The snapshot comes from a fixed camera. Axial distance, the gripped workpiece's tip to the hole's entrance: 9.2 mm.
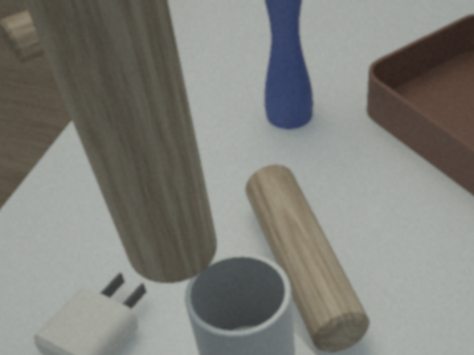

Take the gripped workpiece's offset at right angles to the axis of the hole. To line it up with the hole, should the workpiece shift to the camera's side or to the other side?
the camera's side
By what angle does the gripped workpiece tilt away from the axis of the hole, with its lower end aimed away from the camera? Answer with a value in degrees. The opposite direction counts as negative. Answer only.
5
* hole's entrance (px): [237, 292]
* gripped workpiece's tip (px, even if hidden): [173, 250]
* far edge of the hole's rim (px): [229, 257]
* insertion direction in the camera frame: [0.00, 0.59, 0.81]
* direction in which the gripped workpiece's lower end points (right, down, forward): [-0.01, 0.52, 0.86]
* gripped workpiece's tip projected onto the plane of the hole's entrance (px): [179, 270]
